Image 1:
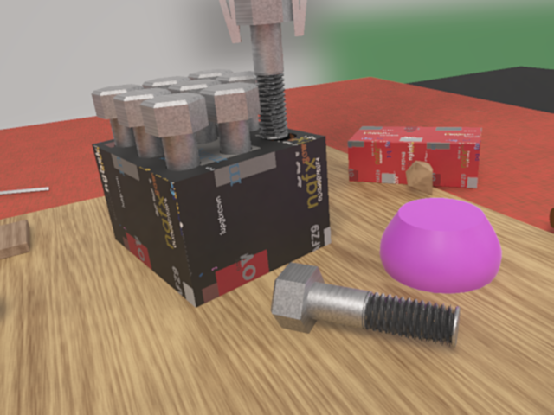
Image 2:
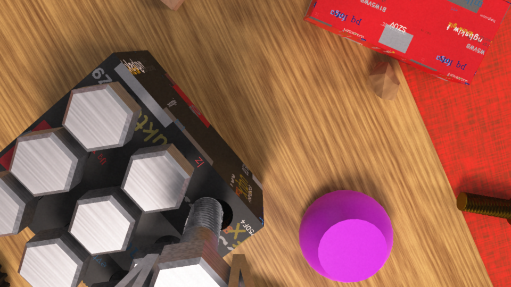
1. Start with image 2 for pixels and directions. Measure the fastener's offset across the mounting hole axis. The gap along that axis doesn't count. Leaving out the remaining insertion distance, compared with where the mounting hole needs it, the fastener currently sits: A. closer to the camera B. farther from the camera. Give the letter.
A
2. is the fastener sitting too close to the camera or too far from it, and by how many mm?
too close to the camera, 1 mm
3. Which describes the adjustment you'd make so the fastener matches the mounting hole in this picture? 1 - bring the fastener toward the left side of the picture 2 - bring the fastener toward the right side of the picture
2
